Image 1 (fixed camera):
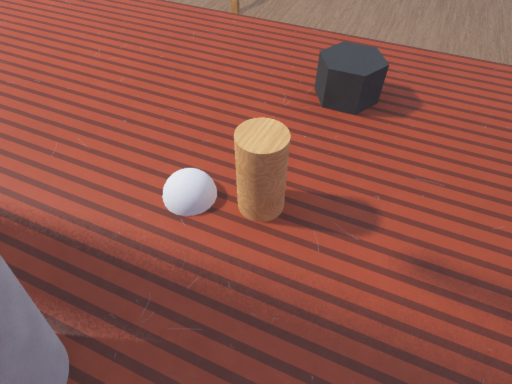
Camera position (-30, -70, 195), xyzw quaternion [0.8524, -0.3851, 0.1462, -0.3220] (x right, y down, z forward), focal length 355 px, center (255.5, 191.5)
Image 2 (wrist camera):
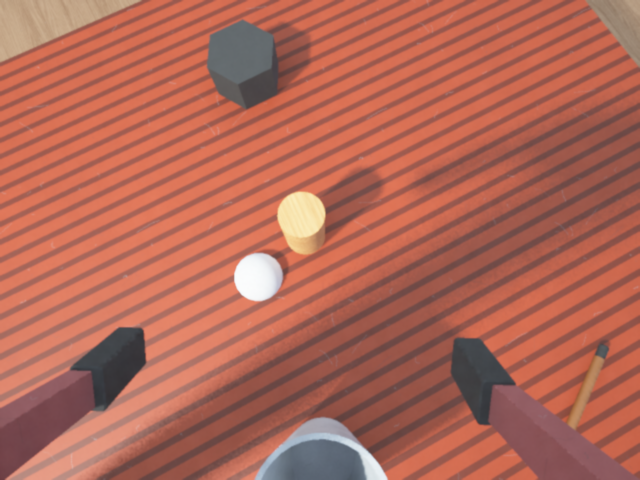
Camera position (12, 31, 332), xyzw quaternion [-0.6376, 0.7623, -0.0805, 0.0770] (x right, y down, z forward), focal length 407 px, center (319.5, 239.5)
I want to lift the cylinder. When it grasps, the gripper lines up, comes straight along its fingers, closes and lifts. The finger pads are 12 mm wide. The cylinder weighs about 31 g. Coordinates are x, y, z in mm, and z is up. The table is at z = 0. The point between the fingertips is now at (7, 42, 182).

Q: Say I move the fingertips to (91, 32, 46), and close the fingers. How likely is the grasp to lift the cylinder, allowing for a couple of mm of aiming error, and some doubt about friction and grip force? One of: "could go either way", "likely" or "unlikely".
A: likely

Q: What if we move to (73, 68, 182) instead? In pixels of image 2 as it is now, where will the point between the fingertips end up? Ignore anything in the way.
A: (204, 191)

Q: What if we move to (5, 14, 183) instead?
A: (376, 342)
